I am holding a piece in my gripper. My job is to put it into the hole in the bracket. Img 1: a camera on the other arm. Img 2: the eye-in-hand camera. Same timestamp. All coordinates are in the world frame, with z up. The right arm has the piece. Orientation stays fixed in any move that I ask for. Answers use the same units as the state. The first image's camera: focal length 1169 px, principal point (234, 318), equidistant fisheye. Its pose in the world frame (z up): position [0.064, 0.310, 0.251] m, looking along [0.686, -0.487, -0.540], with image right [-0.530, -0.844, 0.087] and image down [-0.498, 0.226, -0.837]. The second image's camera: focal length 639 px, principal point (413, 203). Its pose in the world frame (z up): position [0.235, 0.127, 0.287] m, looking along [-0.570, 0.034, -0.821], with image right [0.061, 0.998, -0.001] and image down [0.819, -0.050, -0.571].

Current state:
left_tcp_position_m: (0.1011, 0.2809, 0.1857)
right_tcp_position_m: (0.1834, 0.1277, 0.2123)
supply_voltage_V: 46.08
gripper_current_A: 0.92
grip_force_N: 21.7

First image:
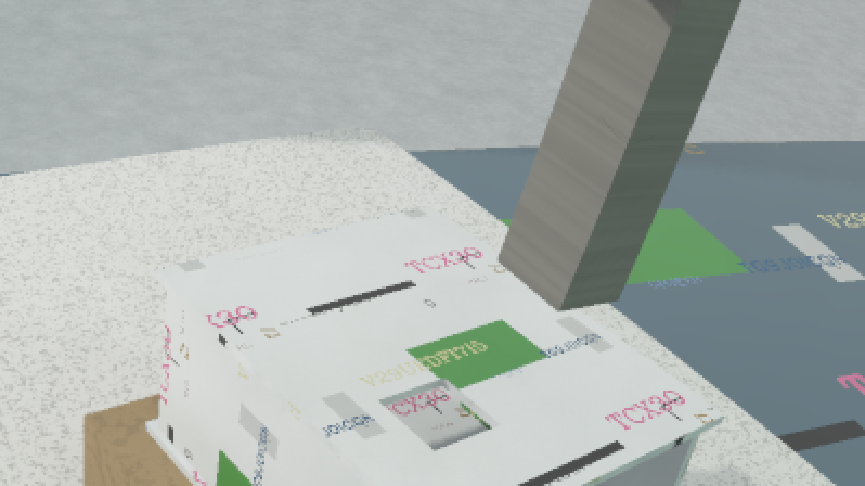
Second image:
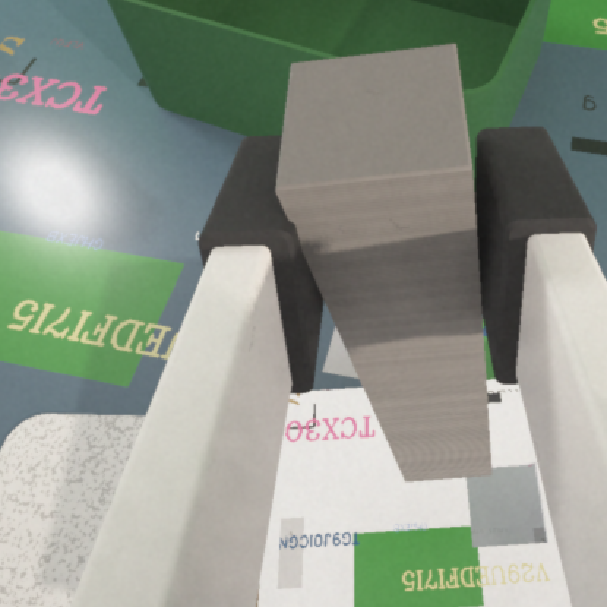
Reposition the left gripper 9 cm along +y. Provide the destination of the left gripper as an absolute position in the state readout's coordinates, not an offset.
(0.1011, 0.3709, 0.1857)
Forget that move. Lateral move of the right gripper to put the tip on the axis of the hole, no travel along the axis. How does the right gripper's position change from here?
(0.0095, 0.0166, 0.0000)
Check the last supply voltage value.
46.08 V
